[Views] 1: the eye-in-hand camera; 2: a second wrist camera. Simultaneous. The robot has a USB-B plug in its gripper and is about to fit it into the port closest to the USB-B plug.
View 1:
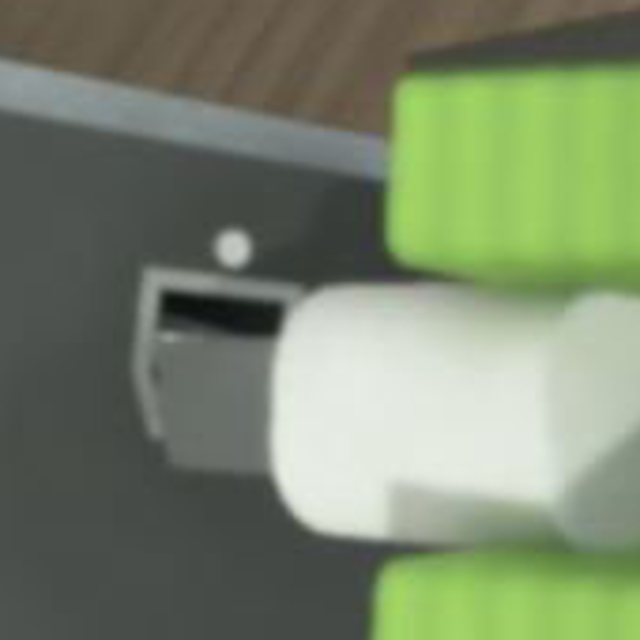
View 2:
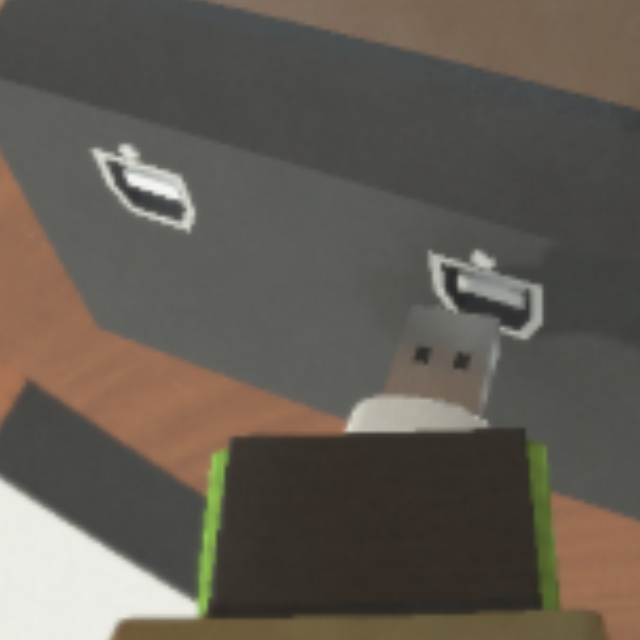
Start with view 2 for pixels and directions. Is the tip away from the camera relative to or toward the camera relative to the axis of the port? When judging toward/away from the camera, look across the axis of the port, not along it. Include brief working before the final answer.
View 2: tip at [456, 335], port at [487, 299]
View 1: tip at [210, 405], port at [216, 358]
Let g be the gap along the axis, d the offset away from view 2's camera, and s the offset to the right in view 2
s ≈ -1.2 mm
In view 2 it looks 4.2 mm out along the axis: 0.88 g + 0.48 d = 4.2
In view 1 it looks 2.7 mm across the axis (down is positive): 1.0 d + 0.05 s = 2.7
Solving: g = 3.3 mm, d = 2.8 mm
=> Away
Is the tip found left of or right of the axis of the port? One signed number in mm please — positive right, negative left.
-1.2
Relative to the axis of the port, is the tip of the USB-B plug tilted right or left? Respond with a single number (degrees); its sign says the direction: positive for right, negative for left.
-8
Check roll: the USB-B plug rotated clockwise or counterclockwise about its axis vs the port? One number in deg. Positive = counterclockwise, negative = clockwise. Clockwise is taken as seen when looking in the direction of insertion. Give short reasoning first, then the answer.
Across its tip, its midline runs from [414, 328] to [499, 342]
Matched to the port, that would run from [414, 328] to [499, 342]
So it's rolled about 0°
=> 0
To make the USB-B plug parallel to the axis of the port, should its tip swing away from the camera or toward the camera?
Toward
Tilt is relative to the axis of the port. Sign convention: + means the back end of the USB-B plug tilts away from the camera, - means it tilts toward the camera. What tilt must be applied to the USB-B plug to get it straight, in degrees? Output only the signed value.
+12
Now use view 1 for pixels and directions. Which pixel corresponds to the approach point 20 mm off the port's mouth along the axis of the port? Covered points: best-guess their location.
[406, 423]
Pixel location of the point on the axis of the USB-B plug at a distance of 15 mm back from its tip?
[395, 412]
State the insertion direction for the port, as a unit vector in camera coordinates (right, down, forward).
[-0.69, -0.23, 0.69]
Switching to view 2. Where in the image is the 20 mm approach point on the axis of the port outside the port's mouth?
[398, 489]
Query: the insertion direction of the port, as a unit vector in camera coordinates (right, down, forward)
[0.41, -0.76, 0.51]
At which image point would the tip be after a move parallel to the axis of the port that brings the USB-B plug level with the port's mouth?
[470, 307]
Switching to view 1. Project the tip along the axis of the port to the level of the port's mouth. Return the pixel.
[183, 394]
